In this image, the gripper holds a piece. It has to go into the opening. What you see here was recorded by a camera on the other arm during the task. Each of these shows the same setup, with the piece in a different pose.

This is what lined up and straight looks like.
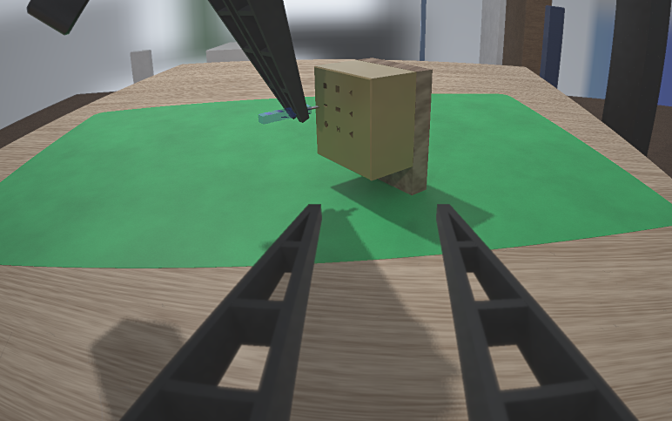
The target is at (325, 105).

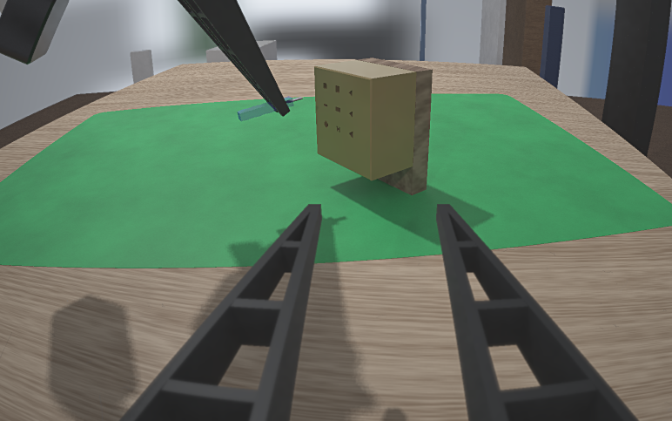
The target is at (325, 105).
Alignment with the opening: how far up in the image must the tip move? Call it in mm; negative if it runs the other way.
-7.4

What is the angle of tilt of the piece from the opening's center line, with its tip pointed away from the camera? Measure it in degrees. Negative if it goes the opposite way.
-10.0

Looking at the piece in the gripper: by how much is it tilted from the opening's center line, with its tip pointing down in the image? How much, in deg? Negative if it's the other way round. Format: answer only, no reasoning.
-4.3

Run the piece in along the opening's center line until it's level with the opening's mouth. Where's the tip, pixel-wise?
(325, 93)

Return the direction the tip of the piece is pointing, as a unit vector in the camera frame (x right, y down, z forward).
[0.84, -0.32, 0.44]

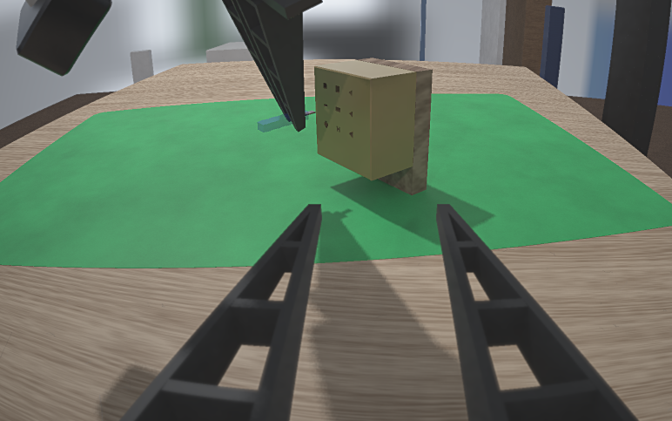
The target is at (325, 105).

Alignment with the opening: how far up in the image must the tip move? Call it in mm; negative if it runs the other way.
2.4

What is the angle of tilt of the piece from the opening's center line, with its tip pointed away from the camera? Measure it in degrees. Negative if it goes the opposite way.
7.4

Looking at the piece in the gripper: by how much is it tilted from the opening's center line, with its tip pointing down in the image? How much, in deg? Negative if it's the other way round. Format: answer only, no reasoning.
-2.8

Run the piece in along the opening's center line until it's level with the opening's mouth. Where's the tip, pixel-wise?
(325, 109)

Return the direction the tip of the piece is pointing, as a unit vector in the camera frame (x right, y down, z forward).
[0.66, -0.31, 0.68]

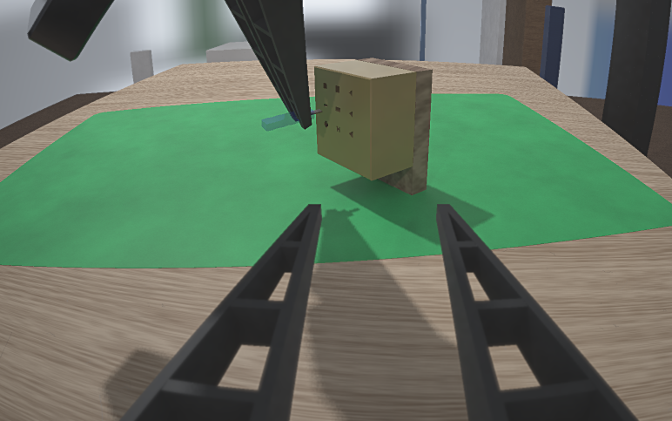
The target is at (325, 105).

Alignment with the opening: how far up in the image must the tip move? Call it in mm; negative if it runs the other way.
2.7

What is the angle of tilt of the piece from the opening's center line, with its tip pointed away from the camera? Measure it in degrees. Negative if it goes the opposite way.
-0.4

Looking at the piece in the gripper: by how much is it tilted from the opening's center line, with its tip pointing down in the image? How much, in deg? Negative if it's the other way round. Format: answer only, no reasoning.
-1.8

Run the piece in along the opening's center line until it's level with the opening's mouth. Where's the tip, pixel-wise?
(327, 109)

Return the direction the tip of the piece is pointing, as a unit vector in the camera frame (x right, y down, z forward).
[0.75, -0.29, 0.59]

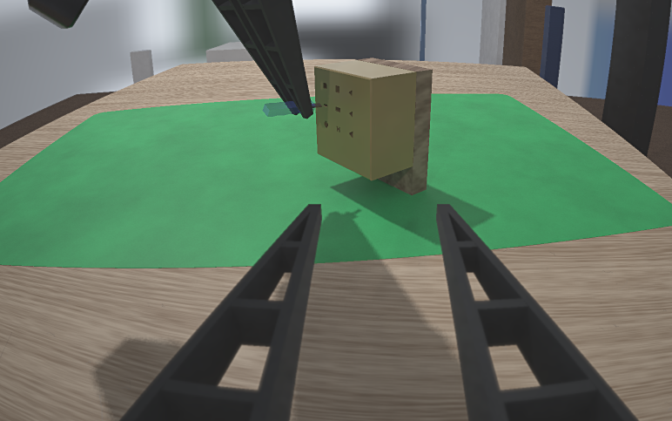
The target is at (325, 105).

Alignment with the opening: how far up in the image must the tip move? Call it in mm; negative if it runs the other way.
-0.8

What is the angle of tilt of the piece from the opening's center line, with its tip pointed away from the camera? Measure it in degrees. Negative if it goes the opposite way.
7.4

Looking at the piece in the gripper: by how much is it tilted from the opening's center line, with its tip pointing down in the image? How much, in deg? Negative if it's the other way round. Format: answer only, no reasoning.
5.1

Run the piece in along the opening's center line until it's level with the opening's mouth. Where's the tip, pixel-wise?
(327, 103)

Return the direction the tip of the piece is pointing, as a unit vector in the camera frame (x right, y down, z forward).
[0.68, -0.18, 0.71]
